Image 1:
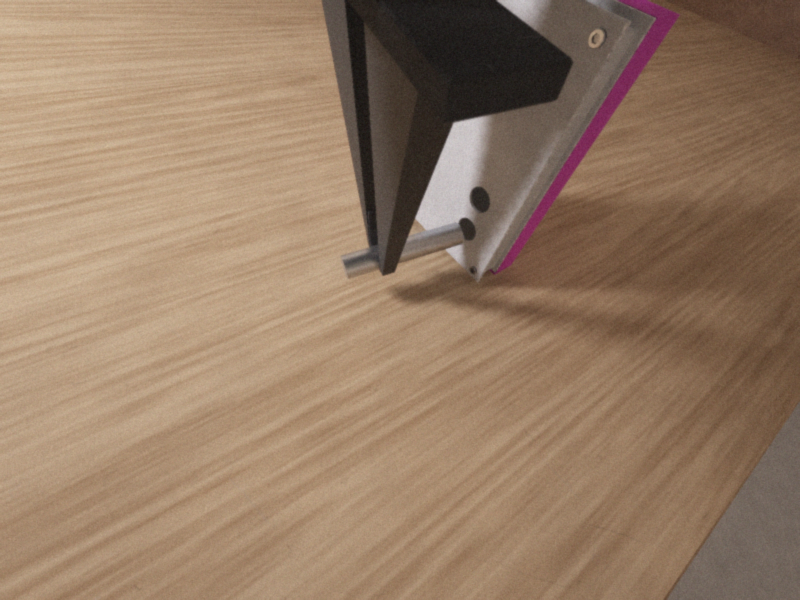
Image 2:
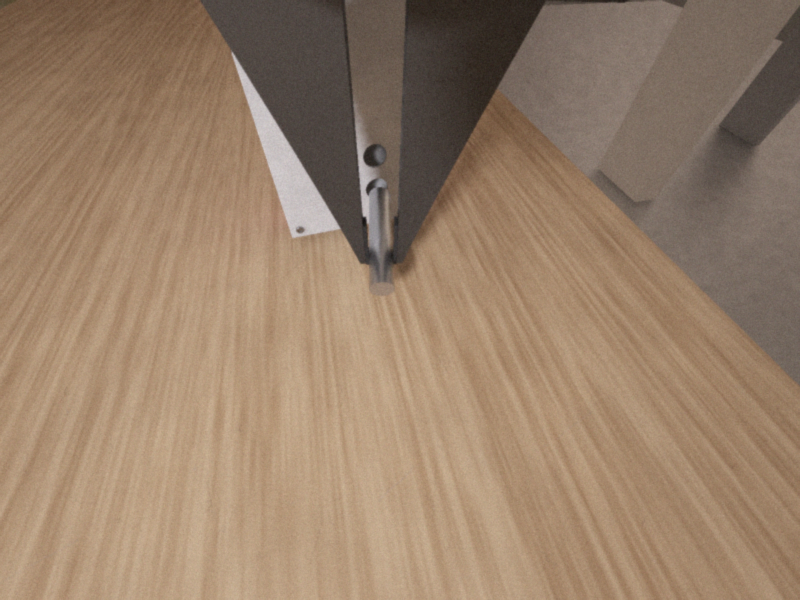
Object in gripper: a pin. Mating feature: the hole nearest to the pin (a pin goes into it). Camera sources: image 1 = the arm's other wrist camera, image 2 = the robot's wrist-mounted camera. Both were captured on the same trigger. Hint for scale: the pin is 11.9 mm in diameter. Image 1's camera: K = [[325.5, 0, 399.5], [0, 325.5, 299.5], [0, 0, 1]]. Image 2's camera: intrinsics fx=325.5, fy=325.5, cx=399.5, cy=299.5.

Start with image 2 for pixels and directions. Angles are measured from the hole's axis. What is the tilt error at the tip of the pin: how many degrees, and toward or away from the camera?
2° toward the camera
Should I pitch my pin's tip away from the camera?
Yes.
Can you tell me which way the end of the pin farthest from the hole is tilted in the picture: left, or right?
Left
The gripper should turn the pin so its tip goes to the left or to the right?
So the tip goes to the left.
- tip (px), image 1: (457, 233)
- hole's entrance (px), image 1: (466, 229)
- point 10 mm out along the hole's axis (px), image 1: (452, 235)
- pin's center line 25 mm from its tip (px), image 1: (412, 246)
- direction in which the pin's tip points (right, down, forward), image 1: [0.93, -0.31, 0.22]
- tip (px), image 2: (379, 195)
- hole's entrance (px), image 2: (376, 188)
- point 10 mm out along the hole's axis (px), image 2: (381, 199)
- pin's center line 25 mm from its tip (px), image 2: (380, 230)
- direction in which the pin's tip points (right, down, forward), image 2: [-0.05, -0.87, 0.50]
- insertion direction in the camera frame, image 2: [-0.30, -0.76, 0.58]
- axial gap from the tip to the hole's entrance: 7 mm
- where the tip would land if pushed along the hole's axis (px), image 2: (376, 188)
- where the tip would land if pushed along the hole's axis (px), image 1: (466, 229)
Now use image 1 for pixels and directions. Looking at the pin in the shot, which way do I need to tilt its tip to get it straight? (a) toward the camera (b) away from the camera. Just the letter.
b
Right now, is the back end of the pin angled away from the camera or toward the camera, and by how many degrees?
Away from the camera, 14 degrees
